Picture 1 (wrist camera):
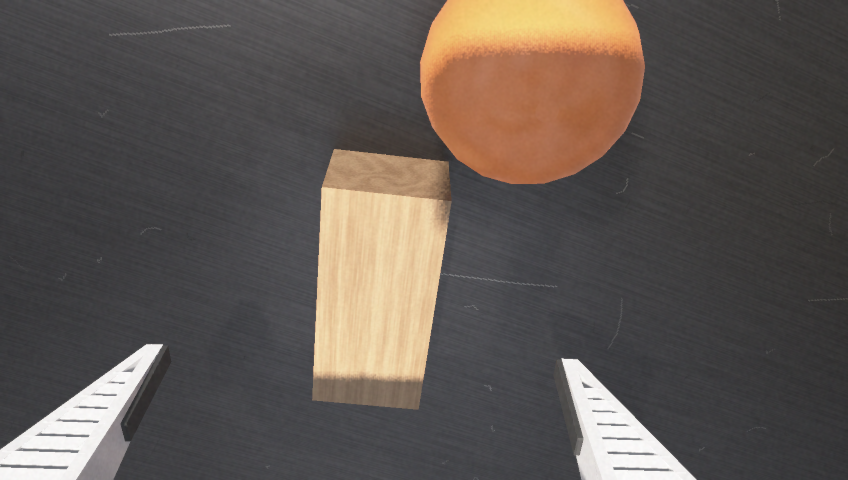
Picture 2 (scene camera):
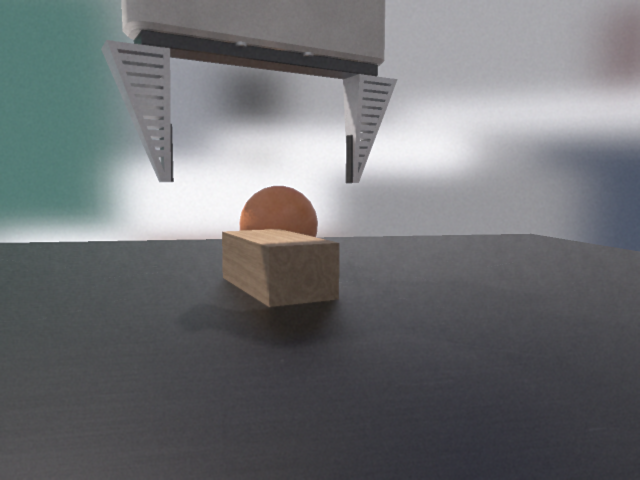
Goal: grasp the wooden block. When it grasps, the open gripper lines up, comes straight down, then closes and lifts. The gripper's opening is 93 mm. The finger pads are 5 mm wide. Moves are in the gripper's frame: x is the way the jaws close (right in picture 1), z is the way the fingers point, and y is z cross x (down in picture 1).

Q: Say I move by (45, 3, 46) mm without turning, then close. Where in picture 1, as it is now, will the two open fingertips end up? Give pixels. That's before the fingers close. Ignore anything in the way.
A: (370, 268) and (671, 280)

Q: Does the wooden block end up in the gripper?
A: No.

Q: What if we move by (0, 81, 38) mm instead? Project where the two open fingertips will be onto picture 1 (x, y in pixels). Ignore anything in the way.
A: (241, 458) and (502, 467)
